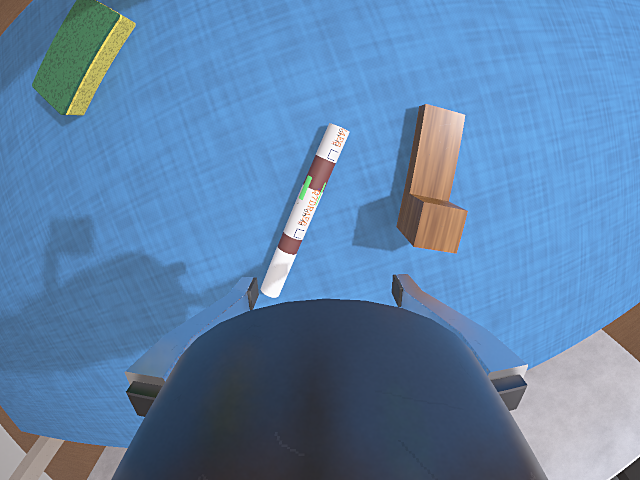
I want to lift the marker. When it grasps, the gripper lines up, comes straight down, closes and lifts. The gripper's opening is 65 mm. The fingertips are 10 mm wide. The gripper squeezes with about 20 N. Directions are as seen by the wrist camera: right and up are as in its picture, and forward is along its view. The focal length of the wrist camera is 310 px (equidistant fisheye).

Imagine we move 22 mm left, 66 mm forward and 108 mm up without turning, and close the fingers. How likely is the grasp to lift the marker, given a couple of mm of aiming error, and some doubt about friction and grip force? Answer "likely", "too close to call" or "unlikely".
unlikely
